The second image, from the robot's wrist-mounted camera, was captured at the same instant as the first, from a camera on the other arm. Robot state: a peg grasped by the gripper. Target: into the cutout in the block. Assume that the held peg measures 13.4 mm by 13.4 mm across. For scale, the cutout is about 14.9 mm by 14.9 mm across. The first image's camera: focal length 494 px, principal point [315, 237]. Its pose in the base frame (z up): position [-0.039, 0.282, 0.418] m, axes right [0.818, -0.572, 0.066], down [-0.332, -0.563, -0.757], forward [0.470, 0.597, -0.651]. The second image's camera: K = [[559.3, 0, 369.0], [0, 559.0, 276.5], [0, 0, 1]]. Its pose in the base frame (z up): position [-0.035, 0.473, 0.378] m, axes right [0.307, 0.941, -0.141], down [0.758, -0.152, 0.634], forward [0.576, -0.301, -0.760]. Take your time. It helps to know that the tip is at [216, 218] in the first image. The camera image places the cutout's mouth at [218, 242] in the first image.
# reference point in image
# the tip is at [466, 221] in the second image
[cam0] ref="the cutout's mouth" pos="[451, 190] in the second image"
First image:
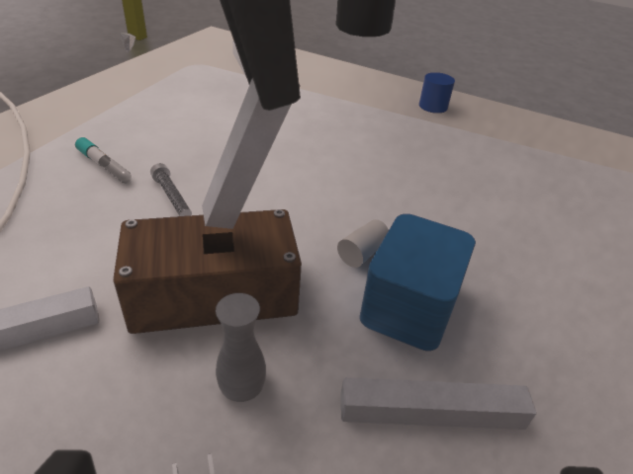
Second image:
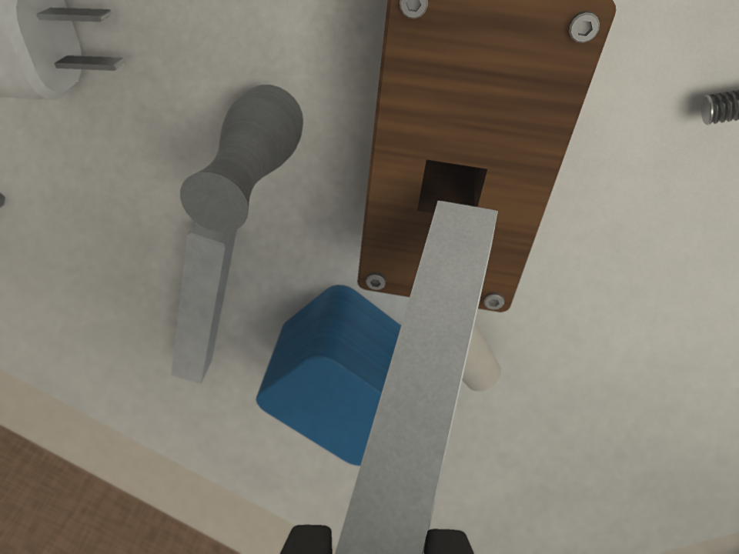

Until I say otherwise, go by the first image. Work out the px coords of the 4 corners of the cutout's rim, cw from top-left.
[202, 234], [232, 231], [234, 251], [203, 254]
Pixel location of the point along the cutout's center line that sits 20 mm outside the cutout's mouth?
[215, 210]
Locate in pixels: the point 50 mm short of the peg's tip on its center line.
[251, 137]
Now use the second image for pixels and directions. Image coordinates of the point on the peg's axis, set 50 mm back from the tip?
[414, 426]
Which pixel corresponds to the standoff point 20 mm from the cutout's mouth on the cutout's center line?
[448, 237]
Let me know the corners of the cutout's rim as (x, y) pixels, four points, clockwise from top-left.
[426, 159], [487, 169], [474, 219], [417, 210]
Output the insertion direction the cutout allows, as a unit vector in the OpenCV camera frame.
[0.14, -0.63, 0.76]
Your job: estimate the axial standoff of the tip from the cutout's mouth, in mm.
12 mm
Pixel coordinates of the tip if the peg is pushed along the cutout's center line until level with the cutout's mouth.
[466, 193]
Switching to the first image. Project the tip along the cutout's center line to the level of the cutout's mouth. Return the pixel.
[218, 237]
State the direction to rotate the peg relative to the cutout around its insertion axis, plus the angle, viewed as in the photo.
clockwise, 6°
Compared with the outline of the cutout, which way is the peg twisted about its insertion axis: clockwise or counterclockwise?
It's twisted counterclockwise.
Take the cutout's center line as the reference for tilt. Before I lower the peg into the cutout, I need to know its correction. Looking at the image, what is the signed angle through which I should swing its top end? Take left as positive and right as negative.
20°
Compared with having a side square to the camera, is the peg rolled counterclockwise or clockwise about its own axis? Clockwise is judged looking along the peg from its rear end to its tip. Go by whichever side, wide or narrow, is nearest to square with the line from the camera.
counterclockwise
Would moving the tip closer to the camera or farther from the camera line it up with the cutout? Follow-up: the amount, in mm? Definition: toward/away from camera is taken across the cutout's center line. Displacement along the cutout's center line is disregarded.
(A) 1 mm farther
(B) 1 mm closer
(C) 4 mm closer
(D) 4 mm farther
C
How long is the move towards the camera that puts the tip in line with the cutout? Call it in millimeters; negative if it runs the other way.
4
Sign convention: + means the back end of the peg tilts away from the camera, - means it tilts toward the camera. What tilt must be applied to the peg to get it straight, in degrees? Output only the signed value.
+7
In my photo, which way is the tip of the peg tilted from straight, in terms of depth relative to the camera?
Away from the camera
